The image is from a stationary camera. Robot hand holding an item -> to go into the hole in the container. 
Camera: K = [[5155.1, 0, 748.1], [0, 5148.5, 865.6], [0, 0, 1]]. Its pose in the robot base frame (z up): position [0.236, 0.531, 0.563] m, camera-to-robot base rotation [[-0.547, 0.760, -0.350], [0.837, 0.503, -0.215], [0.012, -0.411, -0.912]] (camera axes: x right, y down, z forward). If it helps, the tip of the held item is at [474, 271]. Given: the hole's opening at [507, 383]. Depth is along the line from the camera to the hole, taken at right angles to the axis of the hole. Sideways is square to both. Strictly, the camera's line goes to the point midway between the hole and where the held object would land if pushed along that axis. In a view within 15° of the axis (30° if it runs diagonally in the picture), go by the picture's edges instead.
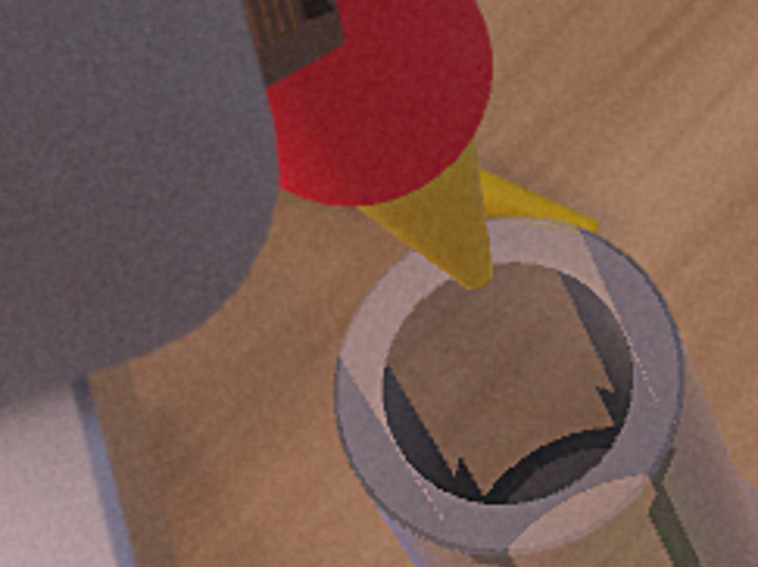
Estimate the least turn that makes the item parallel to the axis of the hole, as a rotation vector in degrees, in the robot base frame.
[3, -3, -1]
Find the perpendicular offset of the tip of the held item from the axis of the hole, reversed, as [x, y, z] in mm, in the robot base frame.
[1.1, -1.1, -0.3]
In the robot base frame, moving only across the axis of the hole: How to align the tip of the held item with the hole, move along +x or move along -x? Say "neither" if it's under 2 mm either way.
neither
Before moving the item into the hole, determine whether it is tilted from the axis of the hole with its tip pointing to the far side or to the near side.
far side
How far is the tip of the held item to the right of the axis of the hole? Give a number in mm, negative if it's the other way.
1.5
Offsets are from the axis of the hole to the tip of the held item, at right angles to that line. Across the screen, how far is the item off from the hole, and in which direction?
1.5 mm to the right
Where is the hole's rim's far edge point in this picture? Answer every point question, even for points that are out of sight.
[451, 277]
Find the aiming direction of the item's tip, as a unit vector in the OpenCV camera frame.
[0.10, 0.14, 0.99]
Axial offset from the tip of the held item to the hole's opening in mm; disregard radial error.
21.9 mm
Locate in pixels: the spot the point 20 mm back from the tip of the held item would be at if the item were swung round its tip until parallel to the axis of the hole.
[417, 162]
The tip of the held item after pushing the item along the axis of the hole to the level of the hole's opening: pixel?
[529, 377]
